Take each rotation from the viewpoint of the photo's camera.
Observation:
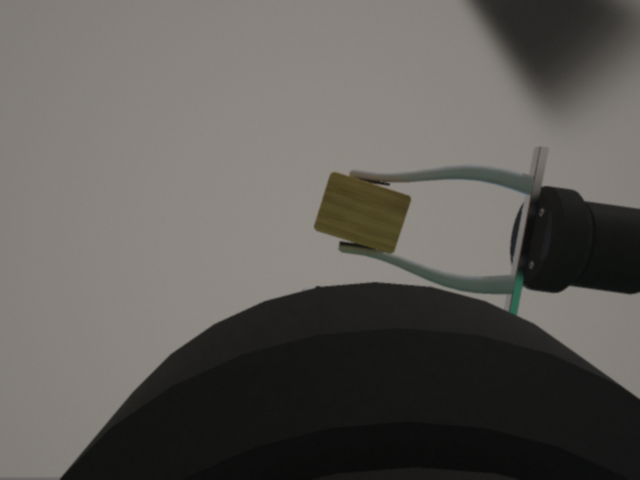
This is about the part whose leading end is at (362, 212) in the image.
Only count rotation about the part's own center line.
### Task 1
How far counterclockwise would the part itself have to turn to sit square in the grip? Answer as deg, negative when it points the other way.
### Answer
9
